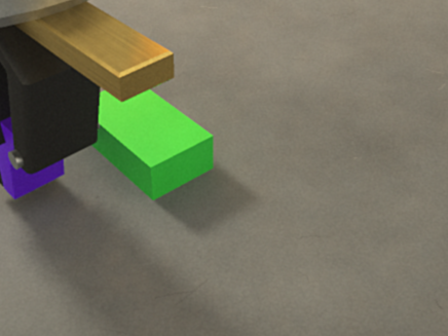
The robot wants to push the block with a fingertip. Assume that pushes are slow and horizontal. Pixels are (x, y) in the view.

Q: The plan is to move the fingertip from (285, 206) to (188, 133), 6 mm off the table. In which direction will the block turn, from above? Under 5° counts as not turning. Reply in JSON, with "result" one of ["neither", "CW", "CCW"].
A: {"result": "CCW"}

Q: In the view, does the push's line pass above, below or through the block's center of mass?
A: Above it

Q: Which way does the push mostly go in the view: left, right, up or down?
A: left
